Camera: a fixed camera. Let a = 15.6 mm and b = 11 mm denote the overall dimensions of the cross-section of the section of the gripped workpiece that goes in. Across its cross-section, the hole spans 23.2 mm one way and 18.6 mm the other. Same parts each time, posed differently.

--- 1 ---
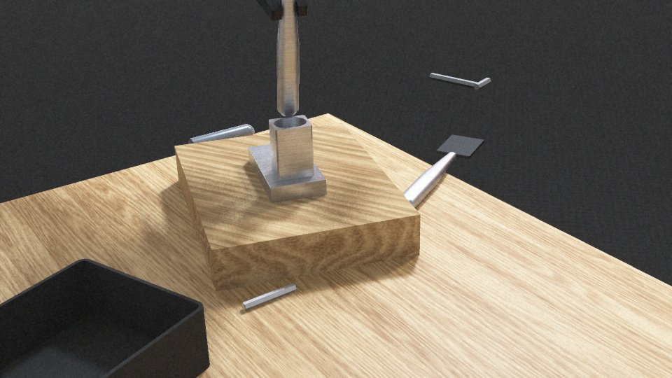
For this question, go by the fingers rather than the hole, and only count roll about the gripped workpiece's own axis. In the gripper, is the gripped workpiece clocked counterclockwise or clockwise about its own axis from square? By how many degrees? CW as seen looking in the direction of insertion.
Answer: 0°

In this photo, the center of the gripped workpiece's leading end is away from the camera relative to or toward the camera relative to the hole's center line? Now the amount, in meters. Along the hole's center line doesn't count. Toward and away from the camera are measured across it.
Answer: Away, 0.0136 m

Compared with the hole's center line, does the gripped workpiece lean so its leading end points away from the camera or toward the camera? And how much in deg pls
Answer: Away, 7°

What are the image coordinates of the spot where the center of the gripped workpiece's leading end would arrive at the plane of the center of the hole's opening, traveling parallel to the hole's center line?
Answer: (288, 115)

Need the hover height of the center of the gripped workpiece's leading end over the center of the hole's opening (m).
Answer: 0.0012 m

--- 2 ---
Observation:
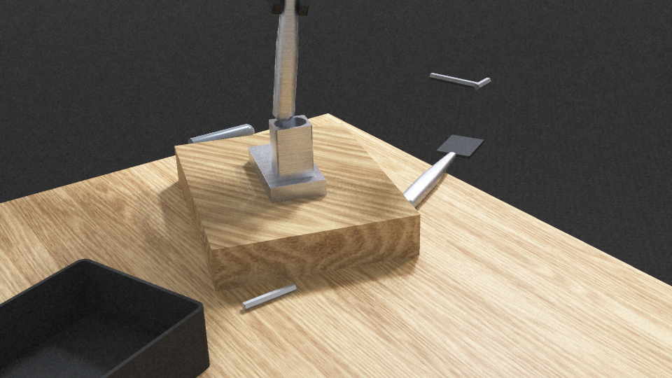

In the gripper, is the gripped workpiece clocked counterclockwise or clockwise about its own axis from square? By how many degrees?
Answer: 0°

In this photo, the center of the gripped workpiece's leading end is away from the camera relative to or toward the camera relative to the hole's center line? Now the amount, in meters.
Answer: Toward, 0.0014 m

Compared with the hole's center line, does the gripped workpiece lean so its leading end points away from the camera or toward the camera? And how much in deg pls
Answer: Toward, 2°

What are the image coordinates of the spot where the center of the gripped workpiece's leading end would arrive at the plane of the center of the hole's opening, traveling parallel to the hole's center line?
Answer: (283, 123)

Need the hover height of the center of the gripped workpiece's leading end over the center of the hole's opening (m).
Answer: 0.0031 m

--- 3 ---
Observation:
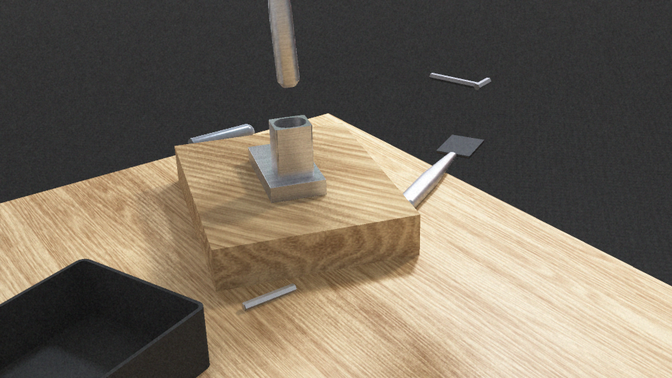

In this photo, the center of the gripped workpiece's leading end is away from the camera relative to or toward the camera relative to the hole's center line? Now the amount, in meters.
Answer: Toward, 0.0024 m

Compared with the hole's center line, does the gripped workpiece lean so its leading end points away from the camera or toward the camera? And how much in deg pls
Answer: Toward, 1°

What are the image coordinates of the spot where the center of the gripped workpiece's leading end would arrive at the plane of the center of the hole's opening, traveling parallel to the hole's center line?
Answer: (291, 123)

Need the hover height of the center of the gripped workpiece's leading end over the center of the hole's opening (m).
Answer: 0.0280 m

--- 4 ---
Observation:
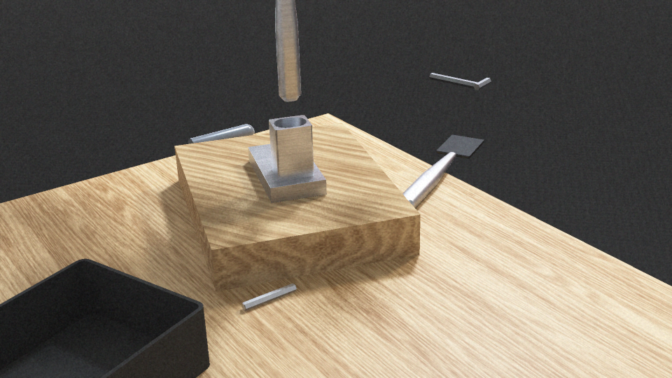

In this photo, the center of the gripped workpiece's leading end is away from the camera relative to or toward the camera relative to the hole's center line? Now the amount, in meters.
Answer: Toward, 0.0035 m

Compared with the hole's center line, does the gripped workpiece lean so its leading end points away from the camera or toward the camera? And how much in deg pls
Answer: 0°

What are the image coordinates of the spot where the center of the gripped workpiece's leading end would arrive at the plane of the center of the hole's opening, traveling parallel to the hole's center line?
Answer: (291, 124)

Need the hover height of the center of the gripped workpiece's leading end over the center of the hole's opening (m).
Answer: 0.0183 m
